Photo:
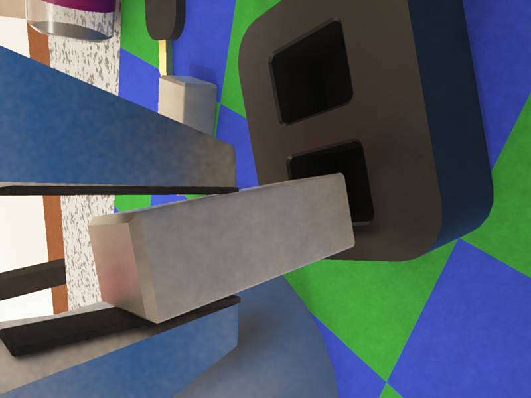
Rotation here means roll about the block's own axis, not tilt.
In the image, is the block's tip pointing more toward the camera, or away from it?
away
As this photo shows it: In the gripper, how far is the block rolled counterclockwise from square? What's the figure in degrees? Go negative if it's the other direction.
4
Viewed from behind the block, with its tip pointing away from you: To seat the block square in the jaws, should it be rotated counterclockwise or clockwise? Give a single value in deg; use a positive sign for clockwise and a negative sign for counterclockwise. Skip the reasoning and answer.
4
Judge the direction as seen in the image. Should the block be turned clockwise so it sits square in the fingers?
yes
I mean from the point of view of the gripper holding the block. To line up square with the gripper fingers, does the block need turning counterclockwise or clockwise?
clockwise
